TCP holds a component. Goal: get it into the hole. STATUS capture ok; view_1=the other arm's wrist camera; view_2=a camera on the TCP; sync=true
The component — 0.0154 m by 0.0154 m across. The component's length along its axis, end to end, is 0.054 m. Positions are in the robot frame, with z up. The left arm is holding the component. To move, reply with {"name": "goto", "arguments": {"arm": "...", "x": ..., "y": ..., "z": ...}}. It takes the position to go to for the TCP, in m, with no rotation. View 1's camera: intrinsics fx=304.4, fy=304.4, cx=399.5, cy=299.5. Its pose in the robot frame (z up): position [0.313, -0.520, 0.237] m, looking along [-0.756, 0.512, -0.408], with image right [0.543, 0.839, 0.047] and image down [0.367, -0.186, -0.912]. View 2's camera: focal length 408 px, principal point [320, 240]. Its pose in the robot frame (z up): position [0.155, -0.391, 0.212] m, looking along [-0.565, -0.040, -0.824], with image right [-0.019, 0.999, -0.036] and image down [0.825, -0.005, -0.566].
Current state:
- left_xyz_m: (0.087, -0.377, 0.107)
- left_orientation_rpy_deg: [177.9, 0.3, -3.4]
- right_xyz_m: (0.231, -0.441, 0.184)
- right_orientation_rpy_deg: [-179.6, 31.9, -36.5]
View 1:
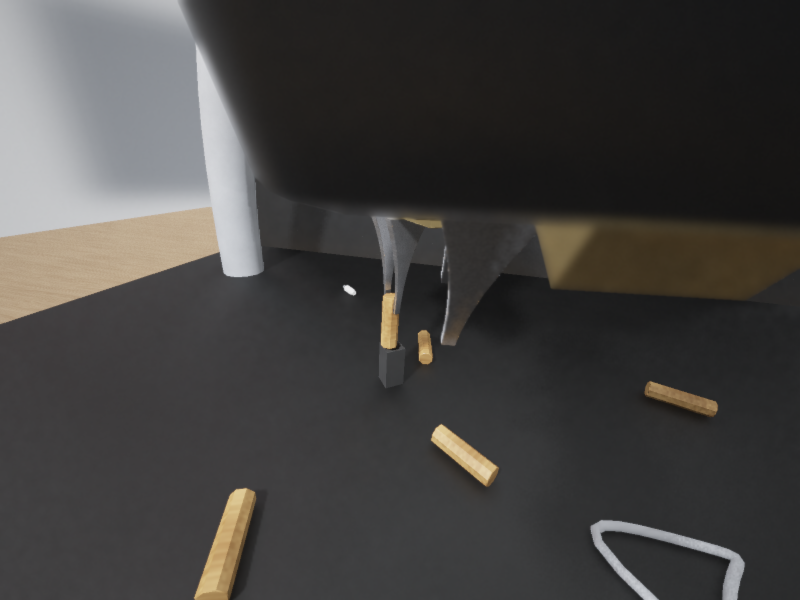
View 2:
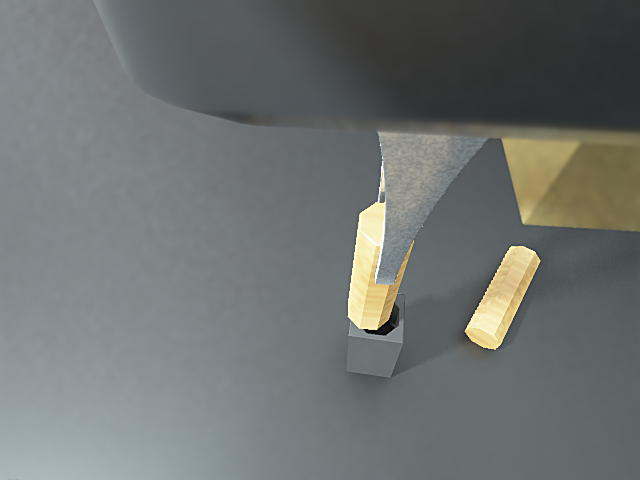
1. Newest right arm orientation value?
[-179.6, 31.9, -36.5]

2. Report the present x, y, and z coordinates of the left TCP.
(0.087, -0.377, 0.107)

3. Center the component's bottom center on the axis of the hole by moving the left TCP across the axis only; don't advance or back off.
{"name": "goto", "arguments": {"arm": "left", "x": 0.088, "y": -0.373, "z": 0.107}}
